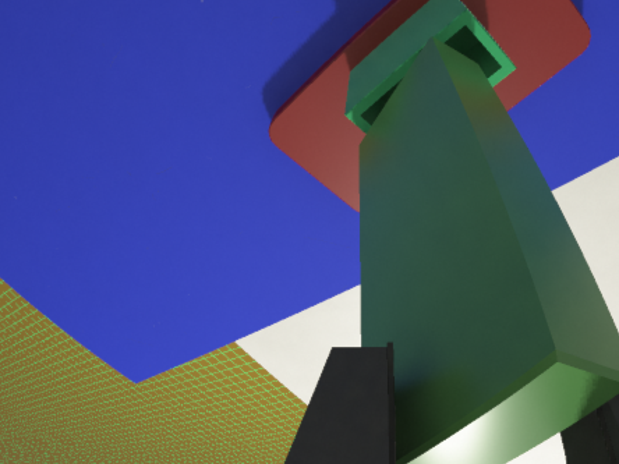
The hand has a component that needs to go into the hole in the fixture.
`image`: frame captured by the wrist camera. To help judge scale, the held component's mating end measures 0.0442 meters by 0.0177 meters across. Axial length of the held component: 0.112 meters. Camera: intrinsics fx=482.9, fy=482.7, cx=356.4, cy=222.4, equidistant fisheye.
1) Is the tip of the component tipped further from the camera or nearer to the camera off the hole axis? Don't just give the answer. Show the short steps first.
If it were straight, the component would be seen about 24° from end-on
It's seen about 26° from end-on
Its rear end leans 26 - 24 = 2° further from the camera, so its tip points nearer to the camera
Answer: nearer

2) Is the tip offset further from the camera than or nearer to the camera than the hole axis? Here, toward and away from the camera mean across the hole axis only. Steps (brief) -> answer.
Tip at (416, 104), hole at (430, 90)
Gap along the axis ≈ 0.7 mm
Pushed straight in, it lands at (416, 103)
Its miss has a component of 9.3 px further from the camera
Scale that way ≈ 2.84 px/mm
Offset = 9.3 / 2.84 = 3.3 mm
Answer: further

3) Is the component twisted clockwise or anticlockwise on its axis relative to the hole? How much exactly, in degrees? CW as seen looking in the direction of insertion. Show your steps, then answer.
Across its tip, its midline runs from (382, 153) to (453, 51)
Matched to the hole, that would run from (369, 144) to (466, 62)
So it's rolled about 16° anticlockwise
Answer: anticlockwise, 16 deg

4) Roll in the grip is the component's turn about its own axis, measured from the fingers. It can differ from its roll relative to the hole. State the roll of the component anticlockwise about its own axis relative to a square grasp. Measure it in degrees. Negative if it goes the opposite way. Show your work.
Across its tip, its midline runs from (382, 153) to (453, 51)
Square in the fingers, that would run from (414, 159) to (418, 42)
So it's rolled about 31° clockwise
Answer: -31

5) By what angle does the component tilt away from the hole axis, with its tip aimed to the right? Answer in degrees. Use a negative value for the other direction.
-1

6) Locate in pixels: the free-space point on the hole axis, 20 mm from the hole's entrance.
(437, 117)

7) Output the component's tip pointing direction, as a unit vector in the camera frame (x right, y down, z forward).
[0.00, -0.63, 0.77]

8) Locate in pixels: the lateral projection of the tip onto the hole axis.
(430, 91)

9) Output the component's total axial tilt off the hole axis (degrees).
2 deg
